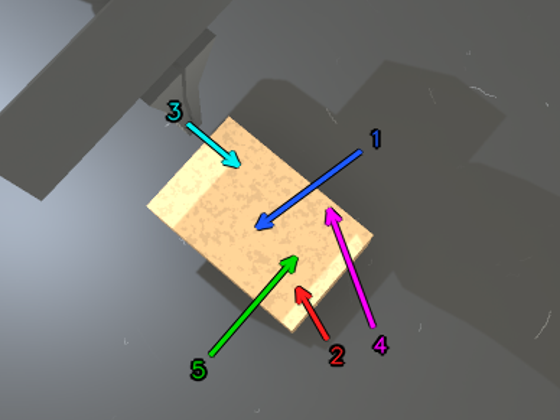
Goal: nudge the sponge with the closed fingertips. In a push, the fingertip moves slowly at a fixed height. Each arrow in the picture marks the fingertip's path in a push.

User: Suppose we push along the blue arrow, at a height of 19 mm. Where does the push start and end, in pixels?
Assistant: From (359, 151) to (258, 226)

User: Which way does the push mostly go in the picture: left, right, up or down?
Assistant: left

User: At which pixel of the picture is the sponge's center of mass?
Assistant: (261, 226)

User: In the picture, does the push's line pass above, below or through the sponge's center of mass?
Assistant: Through it

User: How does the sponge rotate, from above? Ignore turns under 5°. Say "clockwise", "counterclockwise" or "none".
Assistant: none
